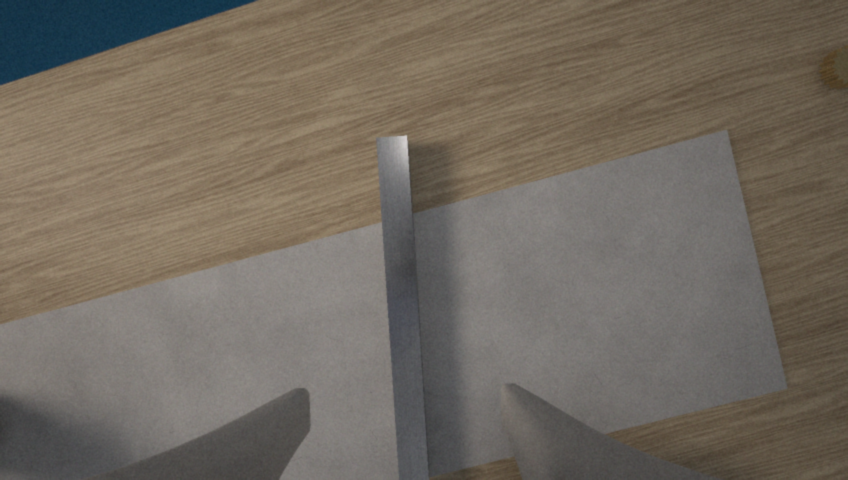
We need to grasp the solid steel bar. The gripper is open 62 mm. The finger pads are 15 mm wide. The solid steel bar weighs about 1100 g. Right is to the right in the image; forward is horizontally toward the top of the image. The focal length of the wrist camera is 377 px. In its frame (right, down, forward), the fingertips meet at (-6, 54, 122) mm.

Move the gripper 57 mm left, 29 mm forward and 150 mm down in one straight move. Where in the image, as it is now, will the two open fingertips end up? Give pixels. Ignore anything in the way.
(297, 267) and (383, 265)

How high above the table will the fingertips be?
36 mm

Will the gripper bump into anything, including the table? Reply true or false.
false

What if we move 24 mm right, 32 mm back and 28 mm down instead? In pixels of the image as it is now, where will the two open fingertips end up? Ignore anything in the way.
(393, 452) and (548, 449)

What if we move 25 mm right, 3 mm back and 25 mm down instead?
(393, 385) and (552, 381)

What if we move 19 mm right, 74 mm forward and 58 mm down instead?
(387, 194) and (519, 190)

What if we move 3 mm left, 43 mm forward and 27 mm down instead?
(322, 268) and (481, 264)
